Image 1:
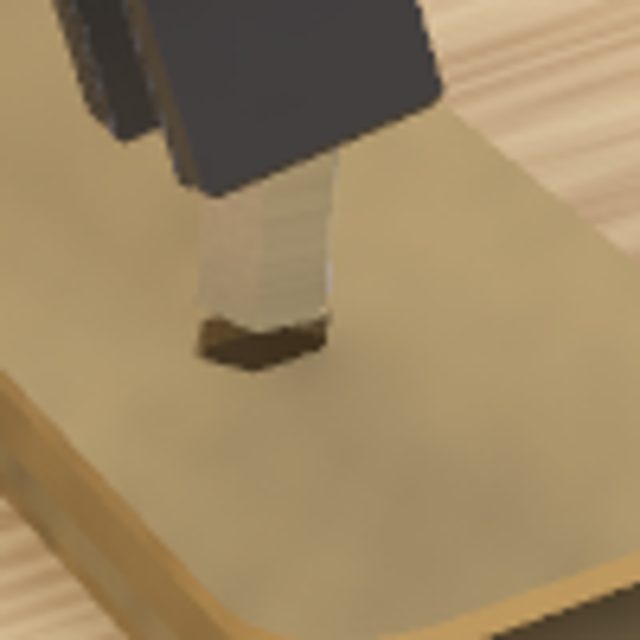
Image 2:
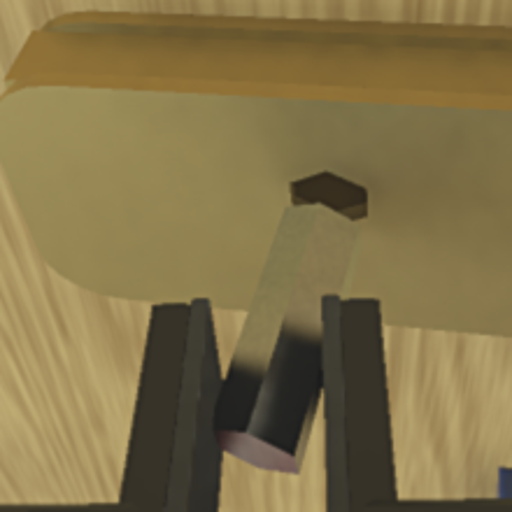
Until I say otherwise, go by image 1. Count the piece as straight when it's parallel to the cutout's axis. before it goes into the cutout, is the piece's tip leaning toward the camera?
no
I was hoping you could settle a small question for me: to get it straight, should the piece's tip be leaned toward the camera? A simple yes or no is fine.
Yes
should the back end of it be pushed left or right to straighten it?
left
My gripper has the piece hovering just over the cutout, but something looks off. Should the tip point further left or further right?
Further right.
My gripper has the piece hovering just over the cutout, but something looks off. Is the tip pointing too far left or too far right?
Too far left.
